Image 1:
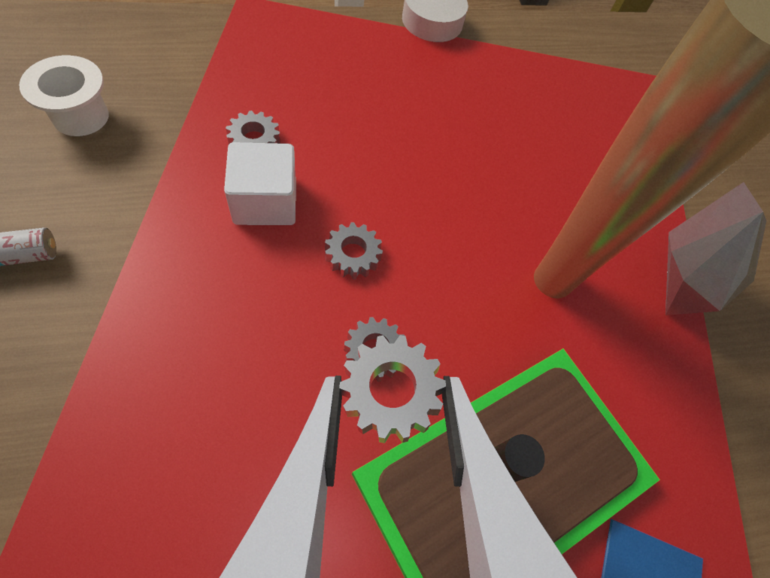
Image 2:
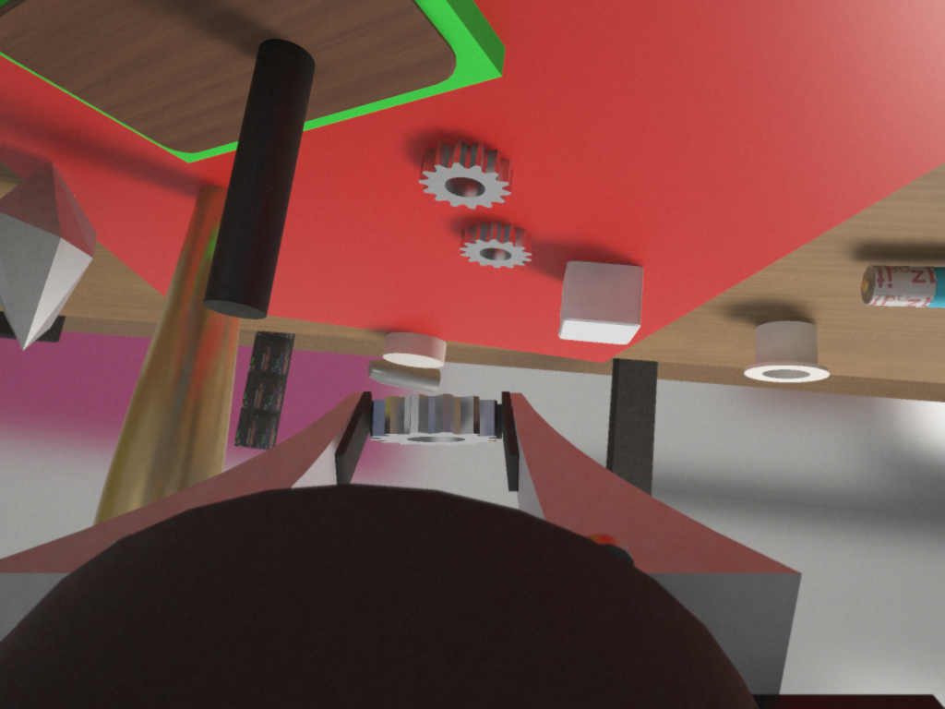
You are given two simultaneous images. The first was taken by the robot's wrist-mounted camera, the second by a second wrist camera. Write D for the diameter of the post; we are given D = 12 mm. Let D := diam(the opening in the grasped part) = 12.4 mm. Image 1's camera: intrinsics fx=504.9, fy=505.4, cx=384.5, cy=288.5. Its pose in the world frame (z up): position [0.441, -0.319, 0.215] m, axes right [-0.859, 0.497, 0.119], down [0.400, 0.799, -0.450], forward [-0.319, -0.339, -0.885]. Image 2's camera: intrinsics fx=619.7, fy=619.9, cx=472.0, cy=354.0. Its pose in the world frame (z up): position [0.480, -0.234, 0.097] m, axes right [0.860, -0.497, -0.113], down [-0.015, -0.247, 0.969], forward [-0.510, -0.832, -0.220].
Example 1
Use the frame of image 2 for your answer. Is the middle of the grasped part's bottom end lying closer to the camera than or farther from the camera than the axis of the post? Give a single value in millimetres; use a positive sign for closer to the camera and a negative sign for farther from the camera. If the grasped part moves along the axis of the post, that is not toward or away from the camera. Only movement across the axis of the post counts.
-4.3
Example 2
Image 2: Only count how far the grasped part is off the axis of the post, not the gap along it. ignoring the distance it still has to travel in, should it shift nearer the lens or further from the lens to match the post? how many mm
nearer the lens, 4.3 mm
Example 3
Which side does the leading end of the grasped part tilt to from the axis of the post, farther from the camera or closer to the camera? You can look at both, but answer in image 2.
farther
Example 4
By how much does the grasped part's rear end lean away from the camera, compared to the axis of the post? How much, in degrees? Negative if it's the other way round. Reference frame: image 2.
-2
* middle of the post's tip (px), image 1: [524, 455]
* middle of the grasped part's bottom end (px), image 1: [392, 391]
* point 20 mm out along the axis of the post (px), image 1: [553, 442]
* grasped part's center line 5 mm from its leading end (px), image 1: [392, 386]
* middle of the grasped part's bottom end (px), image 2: [436, 404]
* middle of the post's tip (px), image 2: [235, 310]
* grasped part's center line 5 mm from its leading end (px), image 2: [436, 428]
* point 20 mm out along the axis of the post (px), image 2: [214, 410]
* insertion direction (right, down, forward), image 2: [0.11, -0.97, 0.22]
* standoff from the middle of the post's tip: 12.2 mm
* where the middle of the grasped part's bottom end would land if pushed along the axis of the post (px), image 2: [443, 349]
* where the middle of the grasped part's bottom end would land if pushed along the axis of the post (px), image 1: [386, 402]
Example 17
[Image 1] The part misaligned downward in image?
No
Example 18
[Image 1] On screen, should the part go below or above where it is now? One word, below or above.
below
